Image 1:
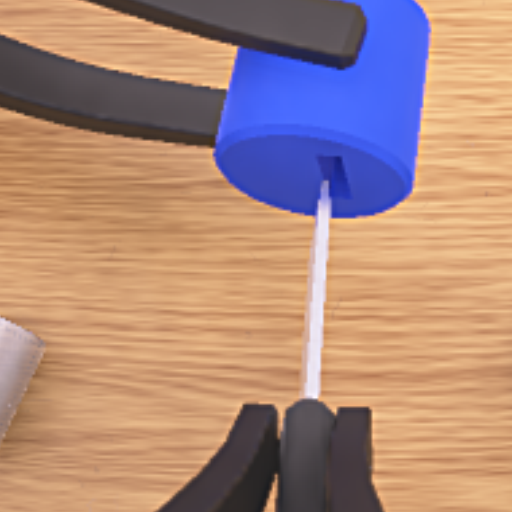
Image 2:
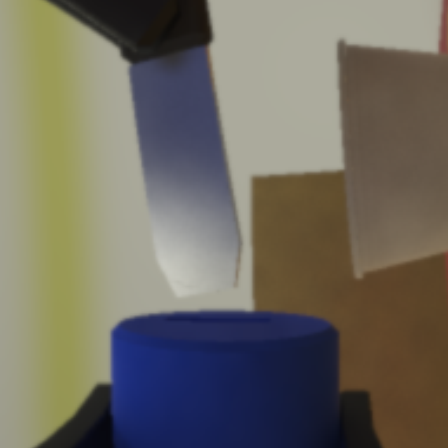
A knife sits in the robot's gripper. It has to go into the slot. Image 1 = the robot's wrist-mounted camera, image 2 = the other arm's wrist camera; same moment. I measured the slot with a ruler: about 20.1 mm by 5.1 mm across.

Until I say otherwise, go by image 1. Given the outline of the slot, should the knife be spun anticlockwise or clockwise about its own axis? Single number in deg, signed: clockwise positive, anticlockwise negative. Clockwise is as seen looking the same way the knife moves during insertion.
-14
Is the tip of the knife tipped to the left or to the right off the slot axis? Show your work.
Tip at (322, 197)
50 mm back along its center line: (306, 431)
If it were straight, that would be at (285, 442)
The difference has a component of 19.3 px to the right
At about 5.68 px/mm, that's 19.3 / 5.68 = 3.4 mm
Its rear end leans asin(3.4 / 50) = 4° that way, so its tip points to the left
Final answer: Left
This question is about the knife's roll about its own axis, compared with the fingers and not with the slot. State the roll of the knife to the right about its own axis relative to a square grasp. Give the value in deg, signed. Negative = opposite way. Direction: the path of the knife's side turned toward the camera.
11
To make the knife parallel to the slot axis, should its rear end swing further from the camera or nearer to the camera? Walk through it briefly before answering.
If it were straight, the knife would be seen about 67° from end-on
It's seen about 55° from end-on
Its rear end leans 67 - 55 = 12° nearer to the camera, so its tip points further from the camera
Final answer: Further
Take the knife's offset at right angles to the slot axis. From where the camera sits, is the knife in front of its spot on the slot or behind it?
in front
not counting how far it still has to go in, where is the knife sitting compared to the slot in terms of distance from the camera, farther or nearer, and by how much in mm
nearer, 1.6 mm
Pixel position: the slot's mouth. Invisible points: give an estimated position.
(334, 178)
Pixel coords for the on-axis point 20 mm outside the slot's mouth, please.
(321, 269)
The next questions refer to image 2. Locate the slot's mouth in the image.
(217, 319)
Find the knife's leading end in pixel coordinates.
(206, 292)
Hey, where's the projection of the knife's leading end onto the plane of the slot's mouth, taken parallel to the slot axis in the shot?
(206, 320)
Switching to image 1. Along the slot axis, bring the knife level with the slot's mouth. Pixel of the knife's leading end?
(325, 173)
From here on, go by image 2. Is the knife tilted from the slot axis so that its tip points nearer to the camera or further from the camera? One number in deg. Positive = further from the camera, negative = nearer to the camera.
-7
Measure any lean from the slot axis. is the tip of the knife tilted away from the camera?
no
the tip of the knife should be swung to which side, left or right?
left
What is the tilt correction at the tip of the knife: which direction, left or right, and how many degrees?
Left, 10°
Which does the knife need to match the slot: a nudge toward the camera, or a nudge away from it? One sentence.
It needs a nudge away from the camera.
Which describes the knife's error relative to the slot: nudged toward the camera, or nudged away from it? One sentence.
It's nudged toward the camera.
